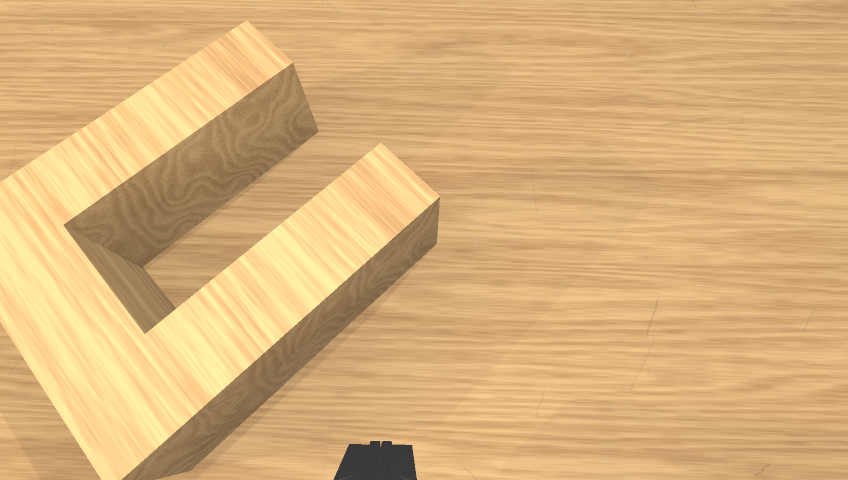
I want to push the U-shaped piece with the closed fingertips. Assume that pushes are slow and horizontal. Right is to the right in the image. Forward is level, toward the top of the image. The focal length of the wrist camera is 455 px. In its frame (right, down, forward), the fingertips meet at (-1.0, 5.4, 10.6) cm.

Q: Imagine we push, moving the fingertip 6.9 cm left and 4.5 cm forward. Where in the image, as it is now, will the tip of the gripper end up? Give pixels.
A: (130, 284)

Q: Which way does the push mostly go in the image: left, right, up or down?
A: left

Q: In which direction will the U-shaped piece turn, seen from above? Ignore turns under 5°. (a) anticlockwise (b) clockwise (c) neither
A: b

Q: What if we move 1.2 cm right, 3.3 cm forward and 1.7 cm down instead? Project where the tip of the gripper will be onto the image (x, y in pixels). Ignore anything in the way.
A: (432, 341)

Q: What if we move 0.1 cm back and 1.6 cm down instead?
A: (387, 470)

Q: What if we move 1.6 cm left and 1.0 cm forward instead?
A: (318, 427)
